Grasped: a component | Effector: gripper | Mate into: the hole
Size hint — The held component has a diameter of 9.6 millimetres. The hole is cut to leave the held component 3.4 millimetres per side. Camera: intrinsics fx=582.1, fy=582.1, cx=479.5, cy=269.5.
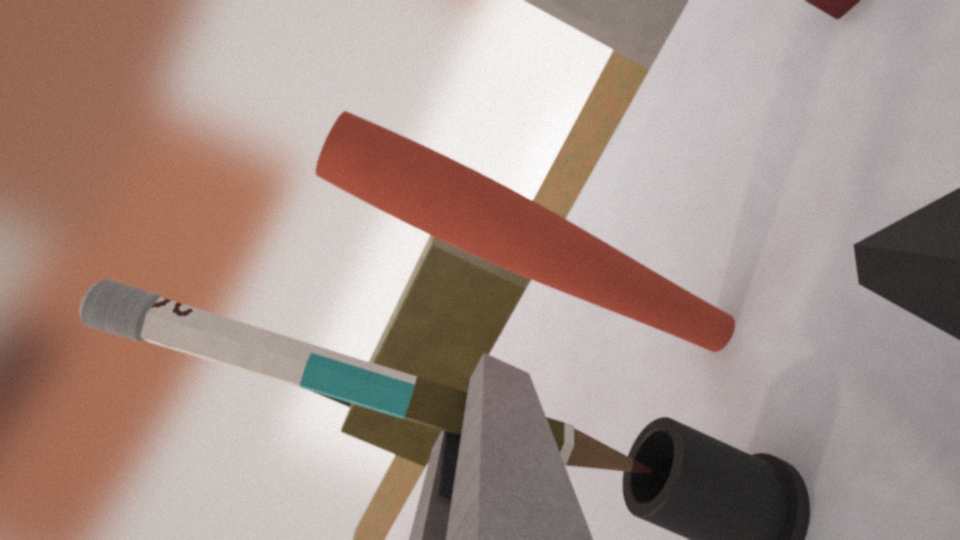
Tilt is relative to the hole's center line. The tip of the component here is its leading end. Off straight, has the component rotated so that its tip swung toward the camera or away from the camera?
Toward the camera
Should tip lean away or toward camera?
away
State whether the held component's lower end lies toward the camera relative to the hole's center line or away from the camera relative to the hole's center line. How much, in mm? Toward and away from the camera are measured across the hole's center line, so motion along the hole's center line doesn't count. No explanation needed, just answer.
Toward, 4 mm
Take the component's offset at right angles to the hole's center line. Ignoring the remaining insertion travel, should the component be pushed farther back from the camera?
Yes.
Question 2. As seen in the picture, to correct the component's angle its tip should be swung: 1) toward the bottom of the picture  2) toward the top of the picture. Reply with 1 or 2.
1
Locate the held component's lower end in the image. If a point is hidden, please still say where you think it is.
(651, 471)
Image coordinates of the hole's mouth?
(649, 465)
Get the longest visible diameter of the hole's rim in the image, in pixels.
75 px
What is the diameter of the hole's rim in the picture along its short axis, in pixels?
39 px
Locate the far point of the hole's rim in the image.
(633, 457)
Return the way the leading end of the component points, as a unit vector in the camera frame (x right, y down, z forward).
[0.94, 0.32, 0.11]
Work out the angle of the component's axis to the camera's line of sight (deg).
63 degrees
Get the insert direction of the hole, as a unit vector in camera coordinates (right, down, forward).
[0.90, 0.42, 0.13]
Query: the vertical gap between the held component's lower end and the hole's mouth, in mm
1 mm
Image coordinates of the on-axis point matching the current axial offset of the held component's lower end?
(644, 462)
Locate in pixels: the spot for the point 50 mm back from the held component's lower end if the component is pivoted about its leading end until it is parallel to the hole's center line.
(442, 379)
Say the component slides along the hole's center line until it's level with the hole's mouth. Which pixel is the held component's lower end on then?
(656, 473)
